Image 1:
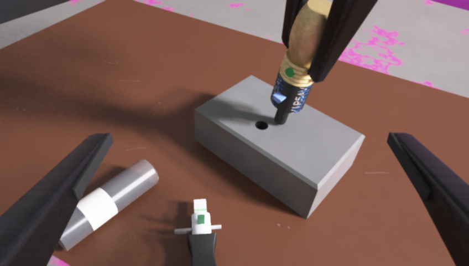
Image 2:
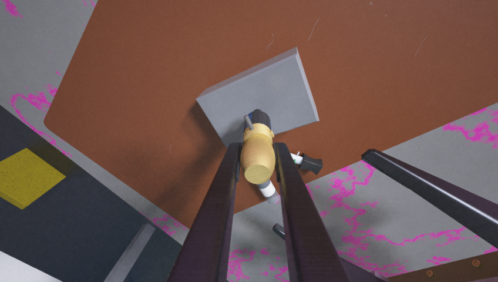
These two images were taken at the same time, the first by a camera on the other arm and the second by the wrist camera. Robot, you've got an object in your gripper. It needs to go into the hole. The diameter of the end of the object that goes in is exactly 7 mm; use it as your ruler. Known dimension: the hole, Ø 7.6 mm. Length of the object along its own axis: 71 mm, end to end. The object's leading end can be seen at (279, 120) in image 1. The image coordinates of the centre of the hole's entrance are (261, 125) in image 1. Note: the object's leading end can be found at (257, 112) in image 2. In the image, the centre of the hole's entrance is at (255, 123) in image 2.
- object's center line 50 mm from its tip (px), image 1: (306, 48)
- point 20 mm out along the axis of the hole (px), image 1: (266, 97)
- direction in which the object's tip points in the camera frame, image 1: [-0.15, 0.63, 0.76]
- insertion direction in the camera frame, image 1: [-0.08, 0.72, 0.68]
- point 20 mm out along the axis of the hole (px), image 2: (251, 136)
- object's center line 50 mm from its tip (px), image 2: (257, 149)
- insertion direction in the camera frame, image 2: [0.17, -0.56, 0.81]
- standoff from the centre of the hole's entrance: 2 mm
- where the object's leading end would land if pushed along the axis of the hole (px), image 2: (257, 111)
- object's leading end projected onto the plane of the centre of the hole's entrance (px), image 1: (279, 123)
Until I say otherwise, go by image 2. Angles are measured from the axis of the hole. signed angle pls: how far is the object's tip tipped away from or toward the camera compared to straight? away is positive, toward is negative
+3°
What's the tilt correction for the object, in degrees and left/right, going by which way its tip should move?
8° right
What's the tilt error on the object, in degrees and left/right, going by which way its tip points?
8° left
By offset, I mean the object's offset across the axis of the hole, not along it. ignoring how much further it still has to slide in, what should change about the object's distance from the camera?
make it farther
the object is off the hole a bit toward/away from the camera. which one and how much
toward, 11 mm
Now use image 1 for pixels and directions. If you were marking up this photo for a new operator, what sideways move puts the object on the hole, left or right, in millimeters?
Left, 10 mm
